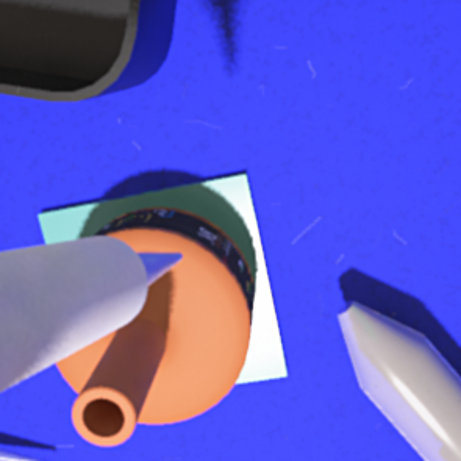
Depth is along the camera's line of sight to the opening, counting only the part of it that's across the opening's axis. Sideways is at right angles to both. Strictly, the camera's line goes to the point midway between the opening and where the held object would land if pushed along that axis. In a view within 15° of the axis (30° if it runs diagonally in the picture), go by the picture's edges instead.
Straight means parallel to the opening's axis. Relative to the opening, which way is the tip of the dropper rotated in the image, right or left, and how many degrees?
Right, 11 degrees
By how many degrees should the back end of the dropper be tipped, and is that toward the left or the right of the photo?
11°, toward the right.
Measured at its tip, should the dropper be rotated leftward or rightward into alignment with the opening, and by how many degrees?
Leftward, 11°
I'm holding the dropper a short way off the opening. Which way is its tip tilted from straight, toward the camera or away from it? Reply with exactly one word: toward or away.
away
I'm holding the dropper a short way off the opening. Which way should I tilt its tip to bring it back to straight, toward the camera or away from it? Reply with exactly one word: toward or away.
toward
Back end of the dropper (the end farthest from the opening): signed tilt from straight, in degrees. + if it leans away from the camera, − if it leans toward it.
-7°
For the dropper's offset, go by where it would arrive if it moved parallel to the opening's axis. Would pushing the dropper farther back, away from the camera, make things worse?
No
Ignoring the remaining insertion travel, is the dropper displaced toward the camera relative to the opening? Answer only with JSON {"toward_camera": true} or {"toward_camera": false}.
{"toward_camera": true}
